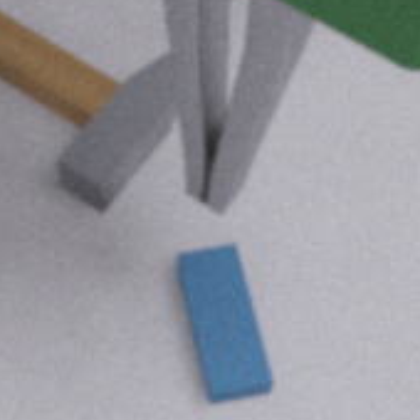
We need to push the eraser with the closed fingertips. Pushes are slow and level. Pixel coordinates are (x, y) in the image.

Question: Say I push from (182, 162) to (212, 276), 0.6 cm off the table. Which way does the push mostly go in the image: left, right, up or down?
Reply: down

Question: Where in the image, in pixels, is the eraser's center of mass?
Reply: (223, 322)

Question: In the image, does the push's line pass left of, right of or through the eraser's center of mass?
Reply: Through it

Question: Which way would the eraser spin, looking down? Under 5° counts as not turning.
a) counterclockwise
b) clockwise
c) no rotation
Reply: c
